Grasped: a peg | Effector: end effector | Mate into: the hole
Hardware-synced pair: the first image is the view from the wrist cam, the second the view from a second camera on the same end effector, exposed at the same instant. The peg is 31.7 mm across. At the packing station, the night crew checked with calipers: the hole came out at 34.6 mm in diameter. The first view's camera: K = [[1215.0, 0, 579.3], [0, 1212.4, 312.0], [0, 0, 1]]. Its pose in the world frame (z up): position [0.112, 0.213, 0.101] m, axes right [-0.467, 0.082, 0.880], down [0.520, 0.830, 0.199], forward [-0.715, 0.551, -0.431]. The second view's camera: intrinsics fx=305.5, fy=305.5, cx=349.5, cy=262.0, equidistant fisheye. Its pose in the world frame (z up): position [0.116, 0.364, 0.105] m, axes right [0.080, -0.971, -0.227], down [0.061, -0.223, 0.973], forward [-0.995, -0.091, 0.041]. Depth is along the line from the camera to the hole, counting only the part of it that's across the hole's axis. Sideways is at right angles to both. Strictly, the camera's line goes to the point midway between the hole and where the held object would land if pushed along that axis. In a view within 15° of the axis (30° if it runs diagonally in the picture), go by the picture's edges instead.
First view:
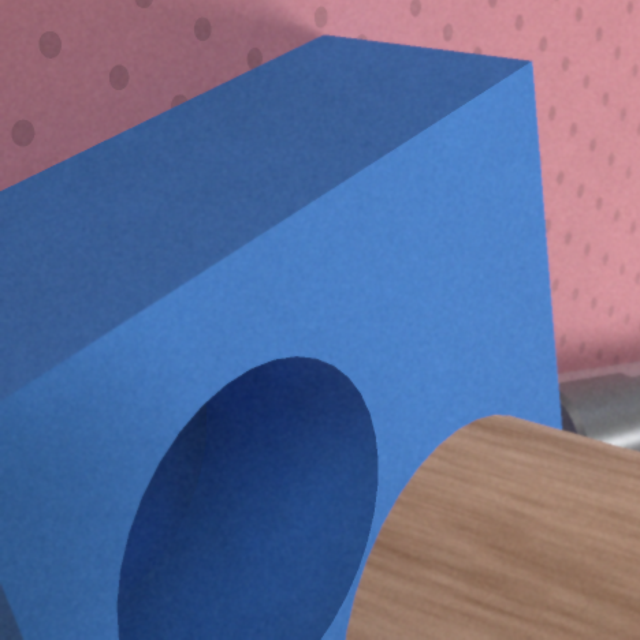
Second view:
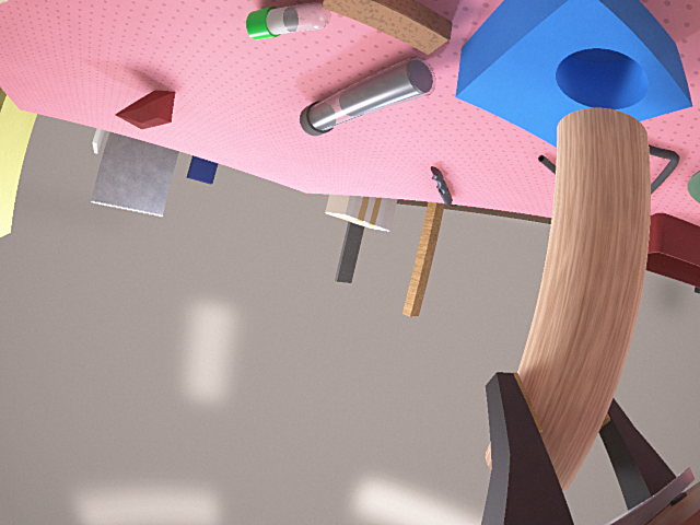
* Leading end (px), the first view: [461, 592]
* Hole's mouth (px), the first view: [264, 537]
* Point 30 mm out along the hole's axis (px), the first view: [544, 639]
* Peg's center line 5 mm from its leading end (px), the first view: [510, 610]
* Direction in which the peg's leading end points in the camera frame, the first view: [-0.87, -0.20, 0.45]
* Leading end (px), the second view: [602, 135]
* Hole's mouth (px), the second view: [602, 82]
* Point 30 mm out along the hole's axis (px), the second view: [606, 160]
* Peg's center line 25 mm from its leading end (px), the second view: [601, 210]
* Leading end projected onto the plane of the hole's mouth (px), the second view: [599, 83]
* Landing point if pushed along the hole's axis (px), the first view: [276, 526]
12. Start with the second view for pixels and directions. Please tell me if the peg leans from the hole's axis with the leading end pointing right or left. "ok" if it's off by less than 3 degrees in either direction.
ok
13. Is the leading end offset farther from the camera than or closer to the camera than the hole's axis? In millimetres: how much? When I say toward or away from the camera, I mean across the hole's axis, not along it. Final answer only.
1.0 mm farther
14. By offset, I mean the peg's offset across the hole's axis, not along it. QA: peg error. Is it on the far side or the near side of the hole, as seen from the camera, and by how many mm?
Far side, 1.0 mm
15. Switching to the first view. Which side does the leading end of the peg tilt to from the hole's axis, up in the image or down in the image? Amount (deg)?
0 degrees
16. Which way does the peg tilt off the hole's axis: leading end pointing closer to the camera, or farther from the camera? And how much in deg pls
1 degree farther
